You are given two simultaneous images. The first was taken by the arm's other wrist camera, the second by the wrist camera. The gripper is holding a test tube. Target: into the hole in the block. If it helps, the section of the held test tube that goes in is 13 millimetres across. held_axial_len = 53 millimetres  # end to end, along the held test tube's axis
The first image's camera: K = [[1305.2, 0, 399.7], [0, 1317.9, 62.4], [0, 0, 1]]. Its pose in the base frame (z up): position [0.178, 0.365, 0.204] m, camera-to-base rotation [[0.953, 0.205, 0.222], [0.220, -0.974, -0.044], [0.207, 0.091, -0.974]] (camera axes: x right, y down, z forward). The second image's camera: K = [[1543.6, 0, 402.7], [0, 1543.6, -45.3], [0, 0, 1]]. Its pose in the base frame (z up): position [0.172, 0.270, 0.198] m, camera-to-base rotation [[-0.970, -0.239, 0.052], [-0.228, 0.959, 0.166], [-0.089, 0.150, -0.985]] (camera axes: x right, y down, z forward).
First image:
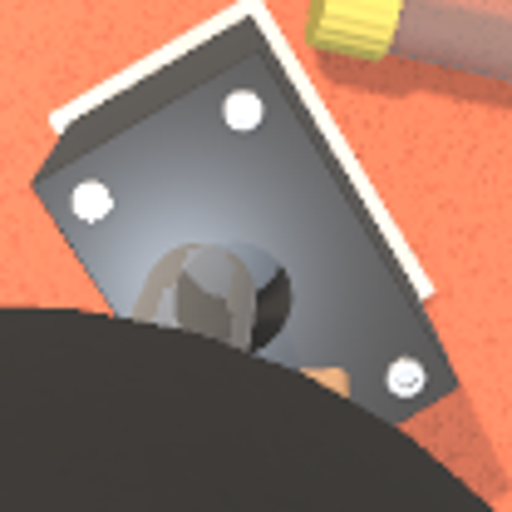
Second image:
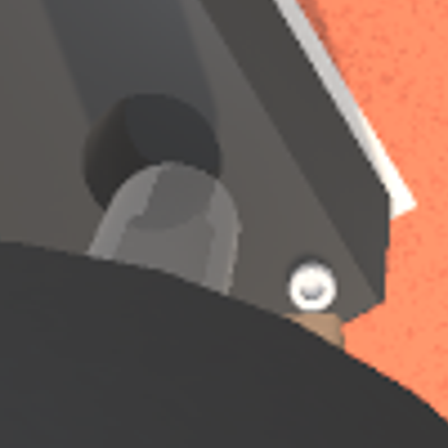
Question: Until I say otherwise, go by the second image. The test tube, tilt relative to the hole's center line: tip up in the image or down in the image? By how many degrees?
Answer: 1° up

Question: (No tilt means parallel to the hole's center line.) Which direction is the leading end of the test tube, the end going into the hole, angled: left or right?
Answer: left

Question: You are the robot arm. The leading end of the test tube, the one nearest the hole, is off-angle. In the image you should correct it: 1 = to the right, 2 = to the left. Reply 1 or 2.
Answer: 1

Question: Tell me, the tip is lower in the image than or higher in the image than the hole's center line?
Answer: Lower

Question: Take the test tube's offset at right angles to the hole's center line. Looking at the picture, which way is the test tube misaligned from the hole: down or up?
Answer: Down
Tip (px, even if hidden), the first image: (200, 294)
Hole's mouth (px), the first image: (233, 299)
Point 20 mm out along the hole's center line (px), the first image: (234, 356)
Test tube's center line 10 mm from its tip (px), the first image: (192, 322)
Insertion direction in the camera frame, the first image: [-0.13, -0.14, 0.98]
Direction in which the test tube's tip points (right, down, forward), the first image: [-0.07, -0.12, 0.99]
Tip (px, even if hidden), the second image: (173, 225)
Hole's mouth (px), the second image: (151, 162)
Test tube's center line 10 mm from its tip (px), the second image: (163, 257)
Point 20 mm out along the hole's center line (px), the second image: (113, 214)
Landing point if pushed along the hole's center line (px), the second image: (188, 198)
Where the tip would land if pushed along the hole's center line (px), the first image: (202, 270)
